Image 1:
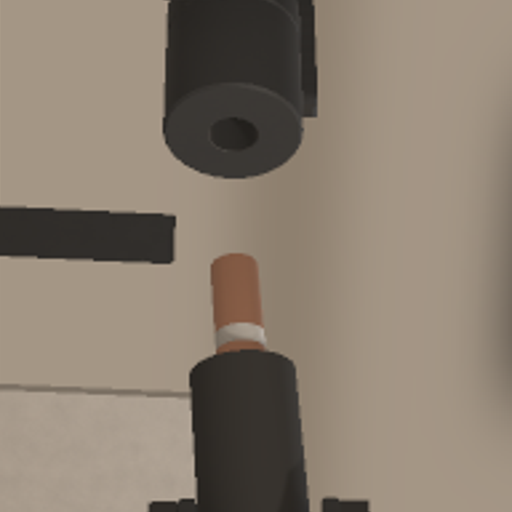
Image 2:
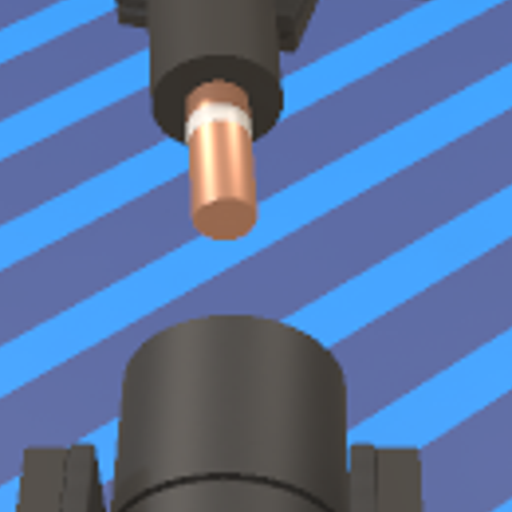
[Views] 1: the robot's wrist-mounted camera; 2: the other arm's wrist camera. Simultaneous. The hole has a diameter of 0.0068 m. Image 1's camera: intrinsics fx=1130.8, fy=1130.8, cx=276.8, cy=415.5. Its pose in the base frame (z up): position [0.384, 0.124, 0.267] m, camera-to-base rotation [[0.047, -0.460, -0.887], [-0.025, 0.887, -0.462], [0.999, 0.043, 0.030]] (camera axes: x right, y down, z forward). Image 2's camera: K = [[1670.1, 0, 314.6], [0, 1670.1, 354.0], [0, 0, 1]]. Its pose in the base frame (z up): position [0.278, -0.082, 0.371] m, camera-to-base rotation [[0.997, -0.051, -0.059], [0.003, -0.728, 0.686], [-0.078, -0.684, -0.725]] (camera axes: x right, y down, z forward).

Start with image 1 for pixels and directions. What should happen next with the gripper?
Tilt the gripped piece's tail end 4.0° to the left and 4.4° nearer to the camera, pivoting on its tip. Shift the gripped piece 2 mm nearer to the camera. Then slide it straight in.
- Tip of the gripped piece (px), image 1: [233, 265]
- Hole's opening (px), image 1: [233, 135]
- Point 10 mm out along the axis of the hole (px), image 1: [233, 192]
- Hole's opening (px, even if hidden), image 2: [234, 386]
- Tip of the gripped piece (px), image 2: [225, 220]
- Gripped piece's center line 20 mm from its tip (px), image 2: [215, 75]
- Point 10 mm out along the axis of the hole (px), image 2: [238, 302]
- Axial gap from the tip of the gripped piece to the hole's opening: 21 mm
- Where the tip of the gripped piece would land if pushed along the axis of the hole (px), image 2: [216, 386]
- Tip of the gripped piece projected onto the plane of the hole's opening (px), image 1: [234, 143]
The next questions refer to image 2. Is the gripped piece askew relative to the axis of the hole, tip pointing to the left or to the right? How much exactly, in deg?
4.9° right
